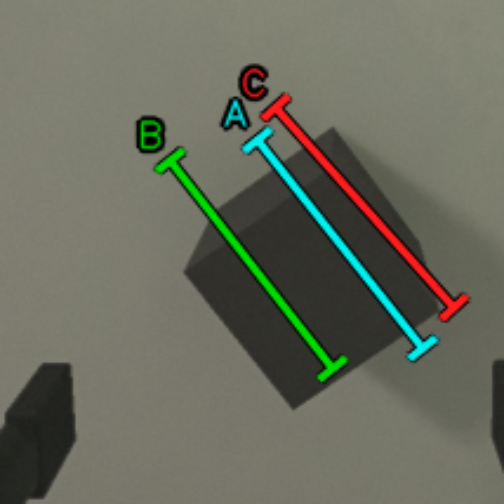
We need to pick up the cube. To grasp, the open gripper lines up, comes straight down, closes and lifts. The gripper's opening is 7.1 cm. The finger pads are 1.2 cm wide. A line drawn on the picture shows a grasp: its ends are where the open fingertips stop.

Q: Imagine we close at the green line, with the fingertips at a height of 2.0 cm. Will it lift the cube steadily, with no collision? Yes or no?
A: Yes
